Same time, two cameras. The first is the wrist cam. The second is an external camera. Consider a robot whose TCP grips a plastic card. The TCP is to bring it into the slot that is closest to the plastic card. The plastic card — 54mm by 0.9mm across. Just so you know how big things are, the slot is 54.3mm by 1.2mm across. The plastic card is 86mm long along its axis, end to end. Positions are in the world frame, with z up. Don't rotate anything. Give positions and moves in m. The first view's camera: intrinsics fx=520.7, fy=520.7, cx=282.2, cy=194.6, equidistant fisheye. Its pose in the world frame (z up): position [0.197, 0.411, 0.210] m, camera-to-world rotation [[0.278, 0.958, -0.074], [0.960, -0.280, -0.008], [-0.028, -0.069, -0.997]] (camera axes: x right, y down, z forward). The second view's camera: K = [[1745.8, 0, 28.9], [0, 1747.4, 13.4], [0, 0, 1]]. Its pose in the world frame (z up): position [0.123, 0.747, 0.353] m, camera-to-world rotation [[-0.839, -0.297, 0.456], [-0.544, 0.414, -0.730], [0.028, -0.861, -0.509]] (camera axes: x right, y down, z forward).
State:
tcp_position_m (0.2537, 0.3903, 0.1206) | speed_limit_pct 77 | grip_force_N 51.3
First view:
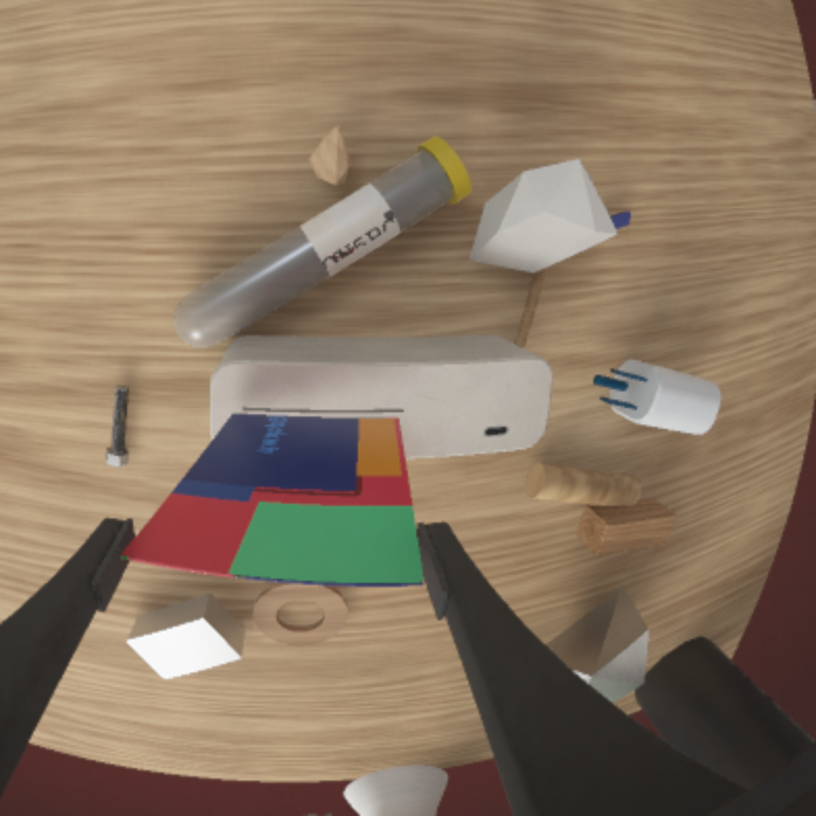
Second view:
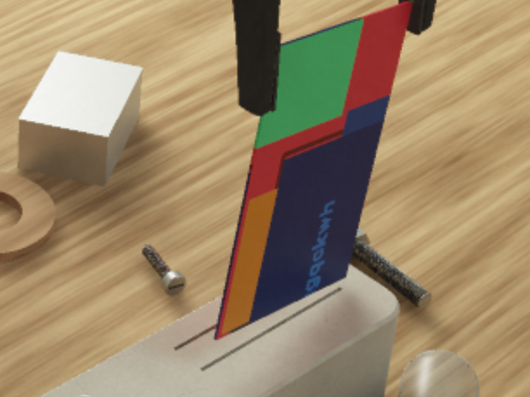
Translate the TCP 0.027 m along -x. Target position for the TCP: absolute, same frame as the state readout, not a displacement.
(0.2267, 0.3903, 0.1206)
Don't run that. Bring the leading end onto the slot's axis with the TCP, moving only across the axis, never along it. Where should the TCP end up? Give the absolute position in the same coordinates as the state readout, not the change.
(0.2542, 0.3935, 0.1206)
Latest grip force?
51.3 N
